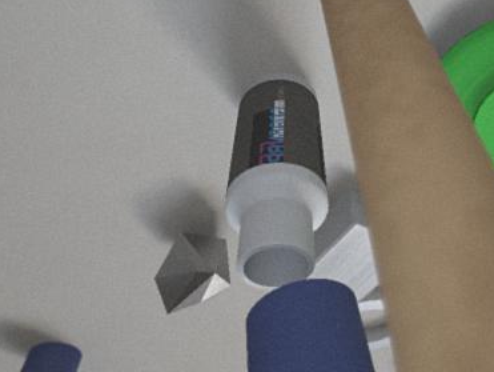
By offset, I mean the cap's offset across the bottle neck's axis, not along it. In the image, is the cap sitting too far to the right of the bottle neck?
Yes
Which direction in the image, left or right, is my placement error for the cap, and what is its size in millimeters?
Right, 5 mm
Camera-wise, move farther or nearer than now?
Nearer
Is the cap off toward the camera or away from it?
away
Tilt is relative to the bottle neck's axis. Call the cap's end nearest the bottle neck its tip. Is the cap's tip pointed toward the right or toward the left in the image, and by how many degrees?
Toward the left, 7°
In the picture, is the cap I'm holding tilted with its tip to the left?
Yes
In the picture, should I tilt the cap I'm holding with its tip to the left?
No
